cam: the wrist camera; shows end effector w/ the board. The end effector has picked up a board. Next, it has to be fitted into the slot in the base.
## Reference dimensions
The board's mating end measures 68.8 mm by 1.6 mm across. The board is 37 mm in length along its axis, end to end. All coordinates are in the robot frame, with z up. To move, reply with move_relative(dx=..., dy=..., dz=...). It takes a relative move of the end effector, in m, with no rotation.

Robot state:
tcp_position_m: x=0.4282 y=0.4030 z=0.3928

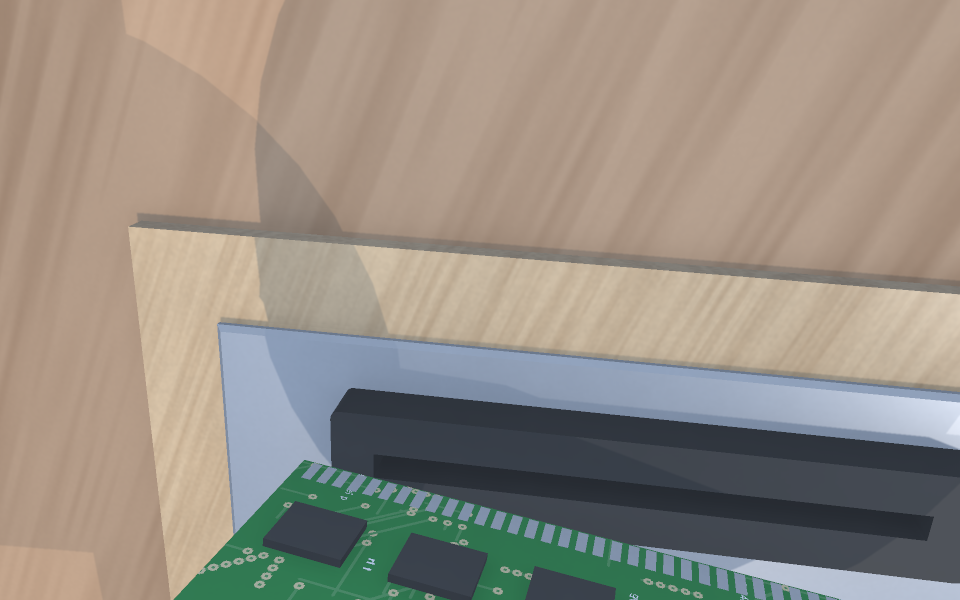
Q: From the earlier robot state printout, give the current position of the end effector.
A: x=0.4282 y=0.4030 z=0.3928

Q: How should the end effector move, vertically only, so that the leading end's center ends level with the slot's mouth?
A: move_relative(dx=0.0000, dy=0.0000, dz=-0.0090)

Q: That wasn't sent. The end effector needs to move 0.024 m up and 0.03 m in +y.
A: move_relative(dx=0.0000, dy=0.0300, dz=0.0240)
